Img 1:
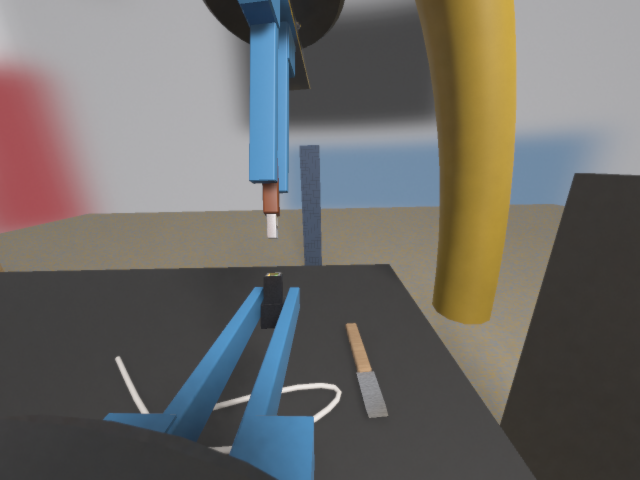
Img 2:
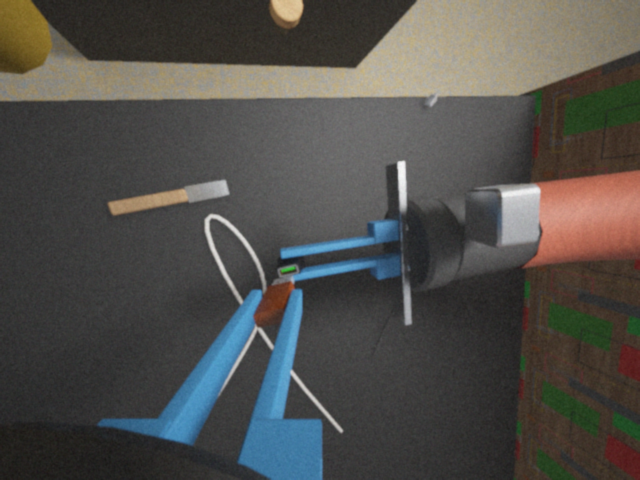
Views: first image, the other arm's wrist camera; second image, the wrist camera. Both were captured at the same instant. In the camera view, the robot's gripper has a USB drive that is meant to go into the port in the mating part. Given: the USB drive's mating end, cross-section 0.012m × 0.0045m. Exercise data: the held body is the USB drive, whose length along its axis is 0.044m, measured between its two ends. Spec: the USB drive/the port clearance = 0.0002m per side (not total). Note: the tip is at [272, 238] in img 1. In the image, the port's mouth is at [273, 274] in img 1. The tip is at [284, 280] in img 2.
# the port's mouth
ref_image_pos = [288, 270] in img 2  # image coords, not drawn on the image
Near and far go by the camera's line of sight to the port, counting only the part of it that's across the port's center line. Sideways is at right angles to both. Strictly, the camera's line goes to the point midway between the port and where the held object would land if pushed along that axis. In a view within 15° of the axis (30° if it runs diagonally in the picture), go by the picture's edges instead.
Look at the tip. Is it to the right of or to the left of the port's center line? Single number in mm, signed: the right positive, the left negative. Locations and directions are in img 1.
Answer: 0.1
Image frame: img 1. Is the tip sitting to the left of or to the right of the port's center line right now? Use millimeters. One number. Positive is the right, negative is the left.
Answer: 0.1
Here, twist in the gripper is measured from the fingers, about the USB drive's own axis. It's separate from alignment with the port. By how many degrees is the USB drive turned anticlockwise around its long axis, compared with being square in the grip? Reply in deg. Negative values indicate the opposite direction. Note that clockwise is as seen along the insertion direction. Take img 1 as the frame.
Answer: 14
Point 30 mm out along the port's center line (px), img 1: [272, 215]
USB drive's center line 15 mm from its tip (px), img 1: [271, 209]
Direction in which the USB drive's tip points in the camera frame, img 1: [0.04, 1.00, -0.03]
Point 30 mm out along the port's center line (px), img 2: [281, 288]
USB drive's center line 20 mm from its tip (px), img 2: [279, 294]
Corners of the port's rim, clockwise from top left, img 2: [279, 269], [295, 265], [297, 272], [280, 276]
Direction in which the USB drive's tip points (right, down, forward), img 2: [0.01, -0.23, 0.97]
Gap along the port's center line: 18.2 mm
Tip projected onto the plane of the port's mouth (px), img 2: [288, 270]
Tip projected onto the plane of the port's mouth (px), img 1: [273, 274]
